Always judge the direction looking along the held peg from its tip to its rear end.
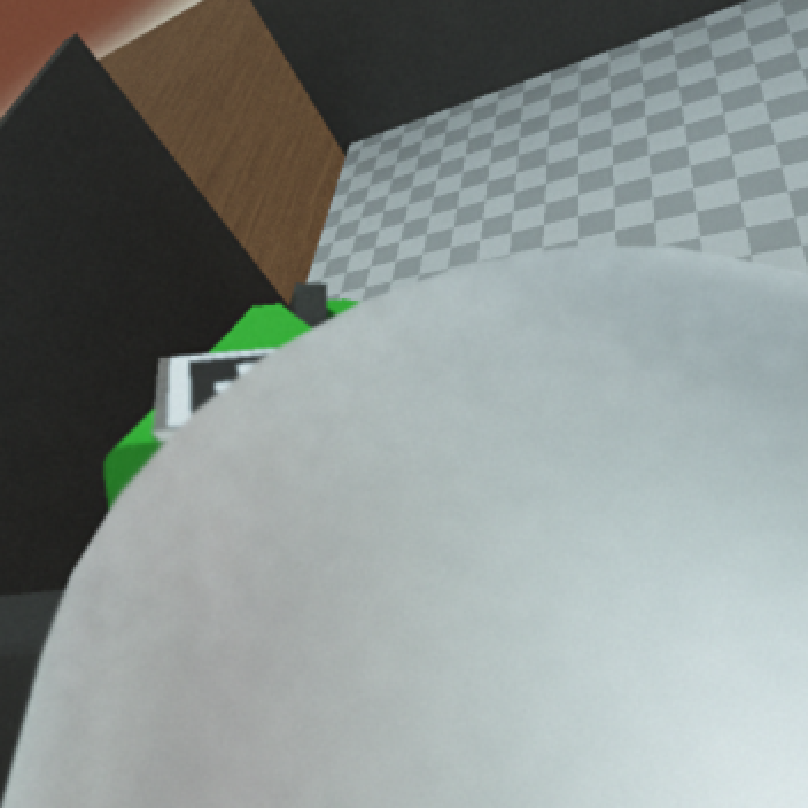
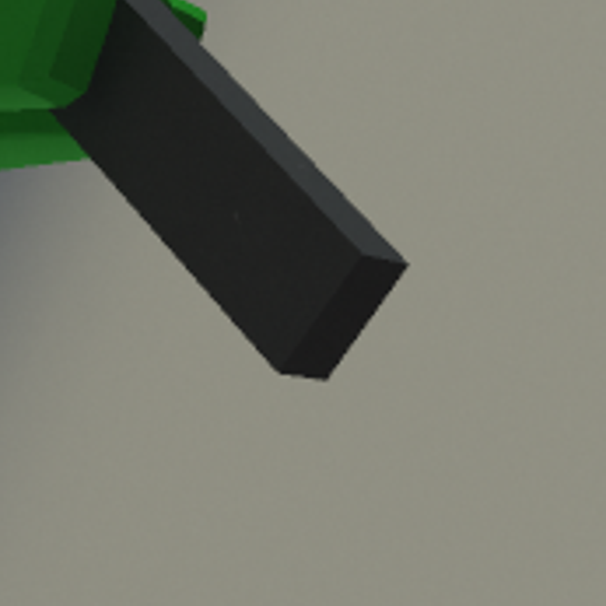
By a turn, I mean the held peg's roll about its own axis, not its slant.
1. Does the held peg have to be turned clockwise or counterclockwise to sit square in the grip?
clockwise
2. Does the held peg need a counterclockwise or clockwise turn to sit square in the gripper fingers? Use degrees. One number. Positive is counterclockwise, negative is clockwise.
-7.2
